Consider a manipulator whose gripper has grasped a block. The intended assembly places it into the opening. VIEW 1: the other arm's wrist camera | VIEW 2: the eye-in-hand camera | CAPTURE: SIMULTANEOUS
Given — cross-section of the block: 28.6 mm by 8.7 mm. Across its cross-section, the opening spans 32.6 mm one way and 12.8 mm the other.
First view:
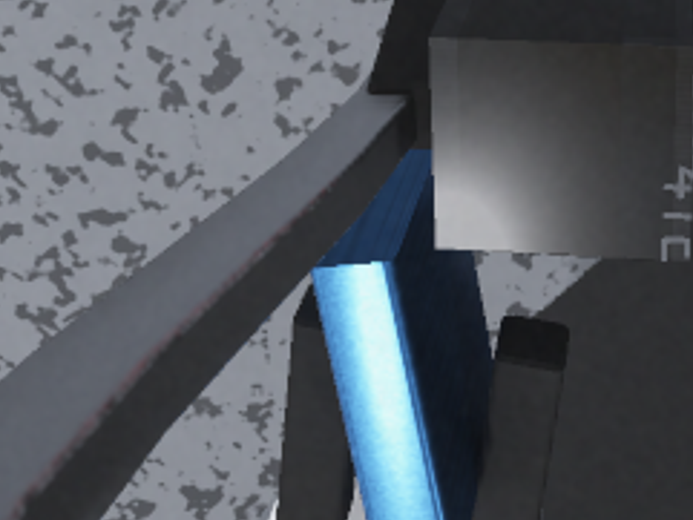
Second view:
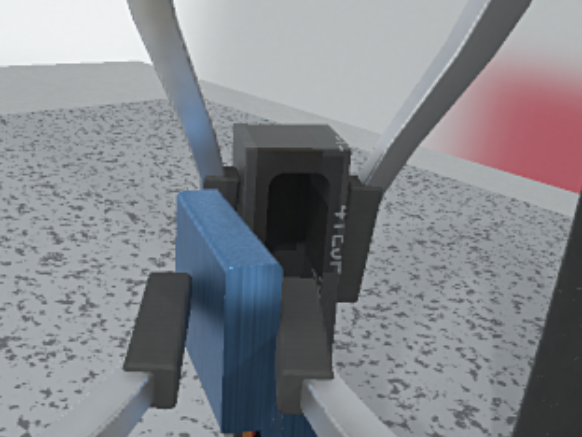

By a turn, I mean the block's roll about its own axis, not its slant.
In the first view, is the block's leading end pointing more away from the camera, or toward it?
Toward

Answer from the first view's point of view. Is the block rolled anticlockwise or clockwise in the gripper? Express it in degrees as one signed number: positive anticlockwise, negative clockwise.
0
